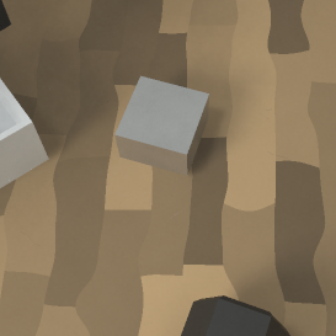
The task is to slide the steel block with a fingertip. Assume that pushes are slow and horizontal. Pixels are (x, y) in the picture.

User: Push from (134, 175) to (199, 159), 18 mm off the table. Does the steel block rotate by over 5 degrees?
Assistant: Yes
